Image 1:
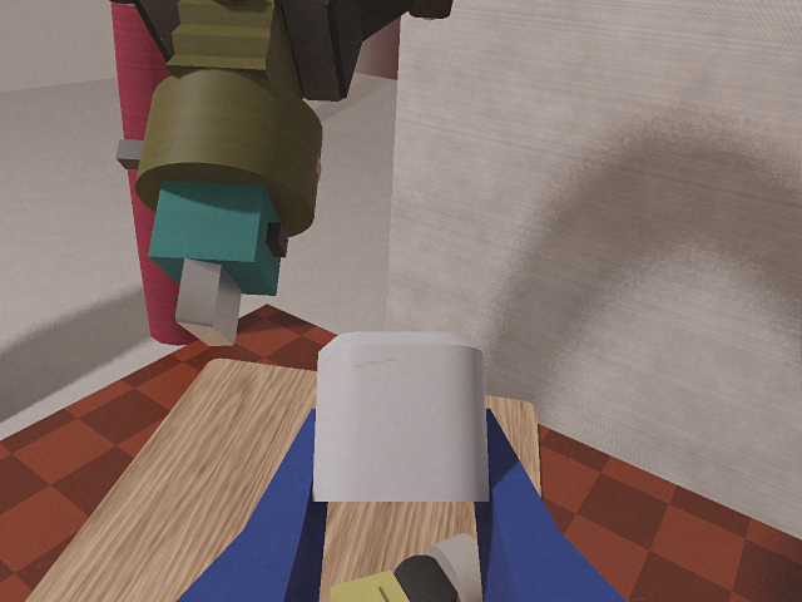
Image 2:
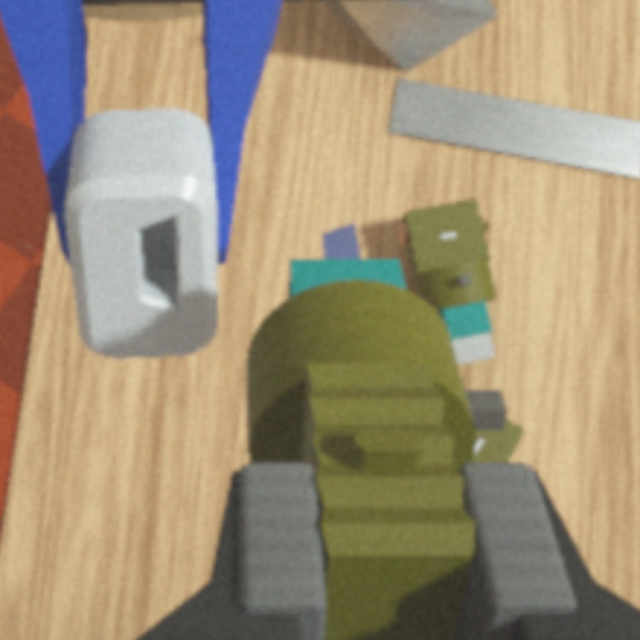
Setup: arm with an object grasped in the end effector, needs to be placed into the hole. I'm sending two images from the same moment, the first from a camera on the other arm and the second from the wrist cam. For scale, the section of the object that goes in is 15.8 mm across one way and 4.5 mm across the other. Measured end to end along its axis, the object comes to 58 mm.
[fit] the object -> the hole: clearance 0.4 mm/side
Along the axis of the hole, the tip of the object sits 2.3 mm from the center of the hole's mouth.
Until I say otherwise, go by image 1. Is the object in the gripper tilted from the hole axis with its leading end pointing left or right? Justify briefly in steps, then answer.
Leading end at [208, 335]
50 mm back along its center line: [252, 43]
If it were straight, that would be at [235, 46]
The difference has a component of 16.8 px right
At about 6.18 px/mm, that's 16.8 / 6.18 = 2.7 mm
Its rear end leans asin(2.7 / 50) = 3° that way, so its leading end points left
Final answer: Left

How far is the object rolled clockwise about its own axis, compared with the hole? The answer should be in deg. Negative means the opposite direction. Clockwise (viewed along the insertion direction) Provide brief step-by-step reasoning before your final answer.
Across its leading end, its midline runs from [194, 335] to [223, 336]
Matched to the hole, that would run from [194, 335] to [223, 336]
So it's rolled about 0°
Final answer: 0

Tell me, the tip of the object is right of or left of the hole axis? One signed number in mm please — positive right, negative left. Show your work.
Leading end at [208, 335], hole at [385, 353]
Gap along the axis ≈ 2.3 mm
Pushed straight in, it lands at [207, 351]
Its miss has a component of 178.6 px left
Scale that way ≈ 7.06 px/mm
Offset = 178.6 / 7.06 = 25.3 mm
Final answer: -25.3
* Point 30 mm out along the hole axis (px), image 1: [387, 167]
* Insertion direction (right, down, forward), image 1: [0.00, 0.95, -0.30]
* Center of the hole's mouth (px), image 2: [158, 265]
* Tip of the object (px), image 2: [335, 264]
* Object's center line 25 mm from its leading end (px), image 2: [352, 390]
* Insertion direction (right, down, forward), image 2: [-0.06, -0.57, 0.82]
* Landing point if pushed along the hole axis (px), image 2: [332, 254]

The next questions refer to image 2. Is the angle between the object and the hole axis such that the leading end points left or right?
Right

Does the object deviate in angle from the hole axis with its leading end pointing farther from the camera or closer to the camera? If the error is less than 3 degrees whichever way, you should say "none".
none
